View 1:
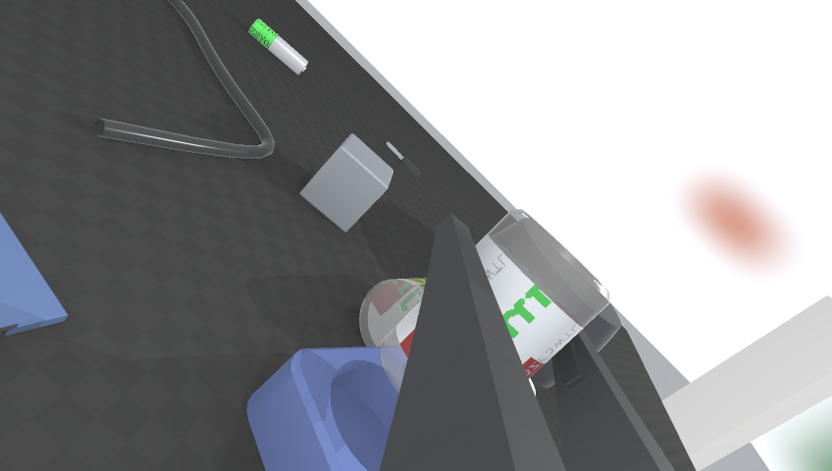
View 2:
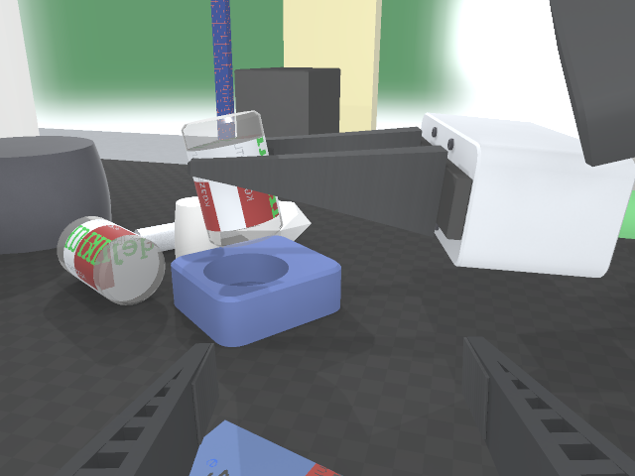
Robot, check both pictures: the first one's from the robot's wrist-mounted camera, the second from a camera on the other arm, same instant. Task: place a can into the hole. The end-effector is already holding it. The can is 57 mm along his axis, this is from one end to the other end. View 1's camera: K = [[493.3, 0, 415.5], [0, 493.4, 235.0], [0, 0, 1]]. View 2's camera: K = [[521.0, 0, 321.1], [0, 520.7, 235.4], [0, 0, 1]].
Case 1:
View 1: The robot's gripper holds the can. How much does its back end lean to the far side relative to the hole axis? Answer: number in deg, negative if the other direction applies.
10

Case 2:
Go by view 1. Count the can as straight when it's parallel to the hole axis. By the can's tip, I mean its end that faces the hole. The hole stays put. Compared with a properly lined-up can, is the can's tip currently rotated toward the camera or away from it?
The tip is rotated 10° toward the camera.

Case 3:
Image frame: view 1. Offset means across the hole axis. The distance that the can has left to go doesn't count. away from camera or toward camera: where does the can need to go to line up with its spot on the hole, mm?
away from camera, 1.6 mm

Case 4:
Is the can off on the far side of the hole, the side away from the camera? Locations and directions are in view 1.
No

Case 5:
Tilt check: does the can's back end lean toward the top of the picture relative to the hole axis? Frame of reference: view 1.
yes

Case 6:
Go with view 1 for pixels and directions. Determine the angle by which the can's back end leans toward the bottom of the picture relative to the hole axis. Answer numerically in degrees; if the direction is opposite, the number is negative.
-5

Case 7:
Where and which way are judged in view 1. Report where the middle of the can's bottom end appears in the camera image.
x=421, y=388

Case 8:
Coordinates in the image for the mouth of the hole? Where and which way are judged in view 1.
x=385, y=418

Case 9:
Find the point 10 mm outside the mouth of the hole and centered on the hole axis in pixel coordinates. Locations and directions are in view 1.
x=406, y=401

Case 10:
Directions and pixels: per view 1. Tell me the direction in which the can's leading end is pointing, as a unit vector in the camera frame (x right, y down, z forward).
[-0.68, 0.71, 0.15]

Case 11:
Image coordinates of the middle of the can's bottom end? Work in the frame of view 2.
x=247, y=235

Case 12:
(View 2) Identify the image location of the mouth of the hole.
x=246, y=268

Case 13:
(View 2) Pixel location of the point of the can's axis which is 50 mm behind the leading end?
x=223, y=133

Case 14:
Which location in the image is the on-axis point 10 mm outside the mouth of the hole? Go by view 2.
x=245, y=249

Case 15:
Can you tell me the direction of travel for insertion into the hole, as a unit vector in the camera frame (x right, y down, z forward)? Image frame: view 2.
[-0.01, 0.95, 0.33]

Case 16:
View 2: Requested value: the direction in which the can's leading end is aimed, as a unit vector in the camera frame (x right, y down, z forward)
[0.18, 0.94, 0.29]

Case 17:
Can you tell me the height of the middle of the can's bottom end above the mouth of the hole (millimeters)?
17.8 mm

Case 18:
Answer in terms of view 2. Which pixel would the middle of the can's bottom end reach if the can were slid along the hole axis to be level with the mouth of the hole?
x=248, y=269

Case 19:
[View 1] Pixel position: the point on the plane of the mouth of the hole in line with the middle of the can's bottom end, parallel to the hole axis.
x=382, y=420

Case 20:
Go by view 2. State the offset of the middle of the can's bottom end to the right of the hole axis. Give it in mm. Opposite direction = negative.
1.0

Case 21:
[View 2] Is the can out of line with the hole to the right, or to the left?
right
